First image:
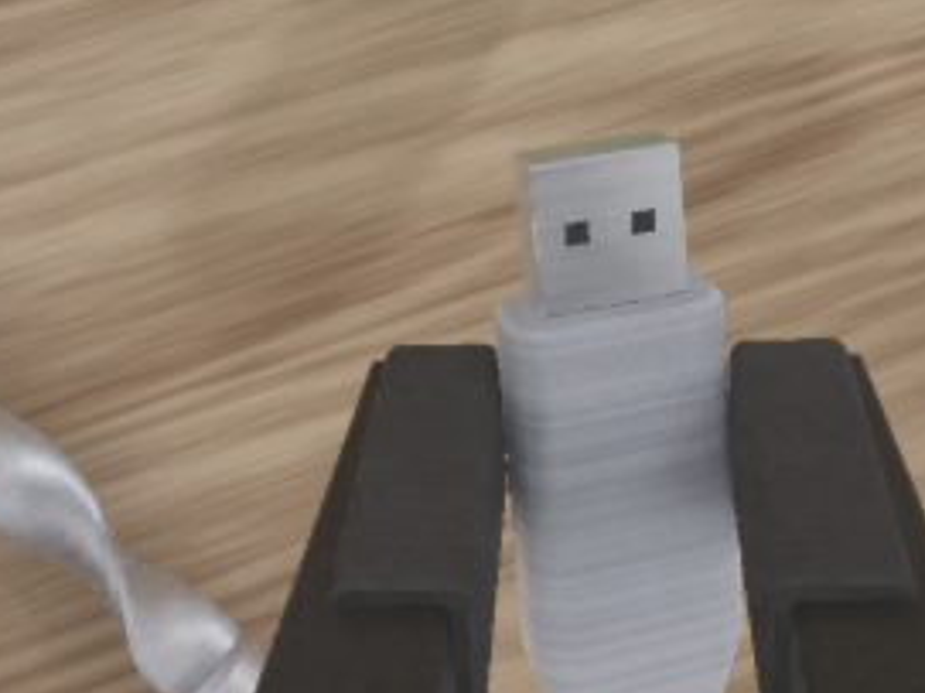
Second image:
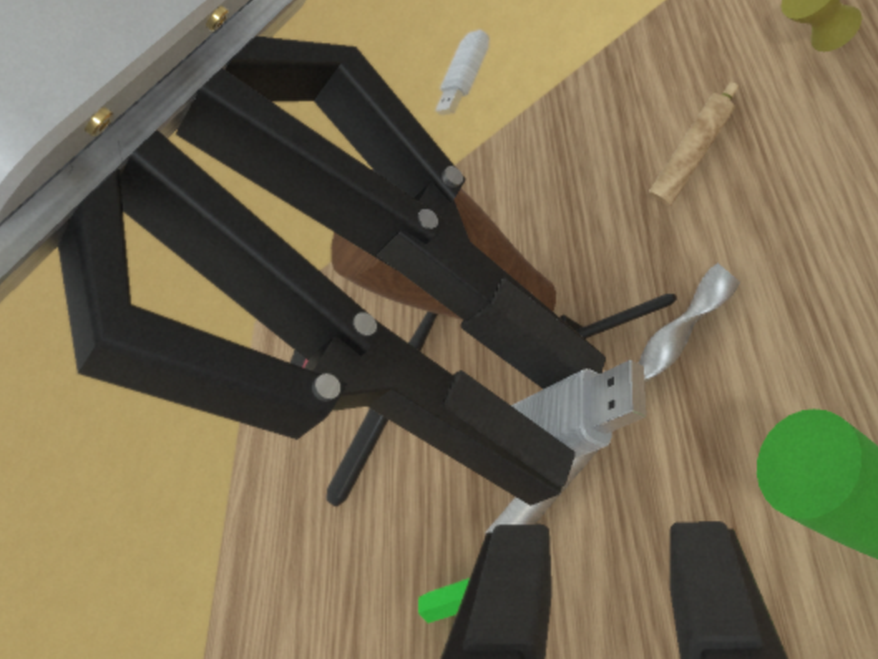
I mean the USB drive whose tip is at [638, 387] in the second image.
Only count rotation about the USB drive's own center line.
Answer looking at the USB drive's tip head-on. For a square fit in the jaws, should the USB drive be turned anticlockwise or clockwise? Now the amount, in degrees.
18 degrees clockwise
